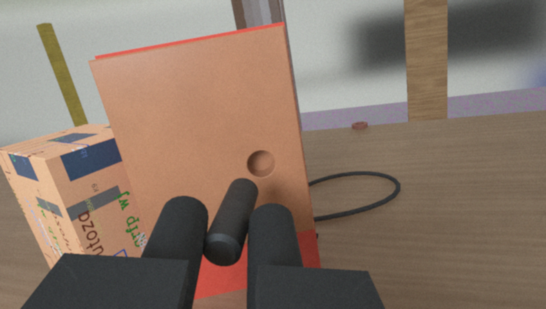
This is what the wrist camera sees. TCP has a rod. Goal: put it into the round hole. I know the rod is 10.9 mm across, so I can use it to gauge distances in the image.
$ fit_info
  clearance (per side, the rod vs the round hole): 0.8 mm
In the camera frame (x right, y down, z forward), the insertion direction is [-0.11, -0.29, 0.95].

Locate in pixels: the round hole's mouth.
(261, 164)

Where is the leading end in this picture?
(244, 189)

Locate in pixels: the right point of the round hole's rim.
(275, 162)

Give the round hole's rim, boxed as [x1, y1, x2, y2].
[247, 150, 275, 177]

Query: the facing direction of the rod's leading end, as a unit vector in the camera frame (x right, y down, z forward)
[0.10, -0.37, 0.92]

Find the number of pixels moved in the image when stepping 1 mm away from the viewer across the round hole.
2.2

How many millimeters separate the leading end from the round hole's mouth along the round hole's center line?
23 mm

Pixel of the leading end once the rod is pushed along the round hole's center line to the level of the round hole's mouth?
(243, 167)

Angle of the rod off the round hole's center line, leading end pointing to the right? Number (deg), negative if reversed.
12

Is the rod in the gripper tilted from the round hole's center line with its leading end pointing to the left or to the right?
Right

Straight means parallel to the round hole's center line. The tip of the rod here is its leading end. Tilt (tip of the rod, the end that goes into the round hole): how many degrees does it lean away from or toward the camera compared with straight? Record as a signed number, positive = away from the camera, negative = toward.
-4°

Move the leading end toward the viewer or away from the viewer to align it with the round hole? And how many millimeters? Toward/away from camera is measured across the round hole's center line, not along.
0 mm

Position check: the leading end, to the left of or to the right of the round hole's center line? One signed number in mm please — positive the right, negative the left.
-8

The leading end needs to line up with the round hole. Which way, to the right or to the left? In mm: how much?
Right, 8 mm

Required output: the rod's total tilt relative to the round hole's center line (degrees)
13°
